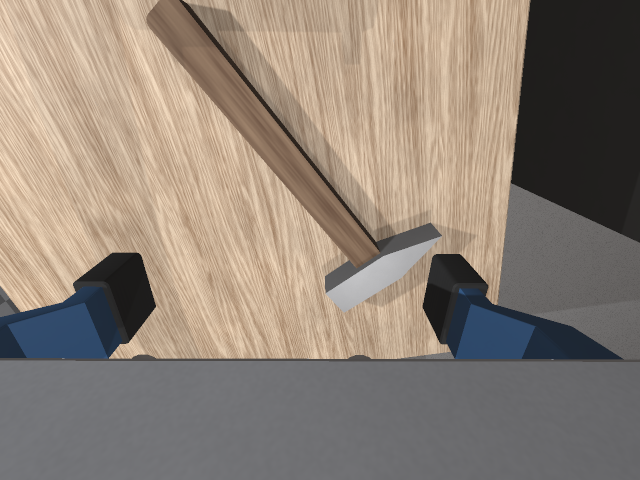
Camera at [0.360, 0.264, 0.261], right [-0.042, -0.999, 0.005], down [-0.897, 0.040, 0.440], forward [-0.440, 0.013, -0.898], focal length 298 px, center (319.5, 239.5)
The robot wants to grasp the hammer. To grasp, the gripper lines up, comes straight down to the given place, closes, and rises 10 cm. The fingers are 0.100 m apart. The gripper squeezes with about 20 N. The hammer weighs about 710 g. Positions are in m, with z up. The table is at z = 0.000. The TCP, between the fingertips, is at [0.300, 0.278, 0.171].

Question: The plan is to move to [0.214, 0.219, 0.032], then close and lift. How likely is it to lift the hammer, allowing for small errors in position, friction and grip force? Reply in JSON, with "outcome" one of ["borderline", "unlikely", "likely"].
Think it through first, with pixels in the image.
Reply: Open fingertips: [320, 272] and [431, 272]
Their height above the table: 0.032 m
Way in: clear.
Between the pads: nothing. They close 0.003 m short of it.
Answer: {"outcome": "unlikely"}

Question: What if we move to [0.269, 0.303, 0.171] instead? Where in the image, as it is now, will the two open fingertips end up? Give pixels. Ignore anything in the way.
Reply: [110, 346] and [356, 347]

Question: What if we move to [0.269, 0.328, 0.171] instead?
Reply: [49, 349] and [294, 350]

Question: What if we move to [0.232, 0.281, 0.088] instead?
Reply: [232, 295] and [373, 296]
